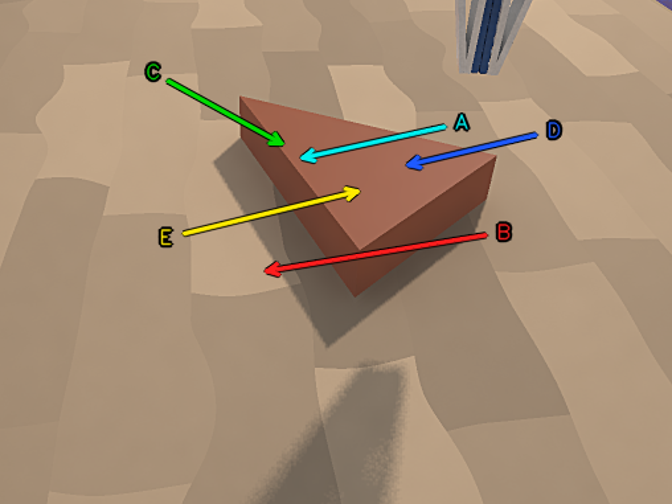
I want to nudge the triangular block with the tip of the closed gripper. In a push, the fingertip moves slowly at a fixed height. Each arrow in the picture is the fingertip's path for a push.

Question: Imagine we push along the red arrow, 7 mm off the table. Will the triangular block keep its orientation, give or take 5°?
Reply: No
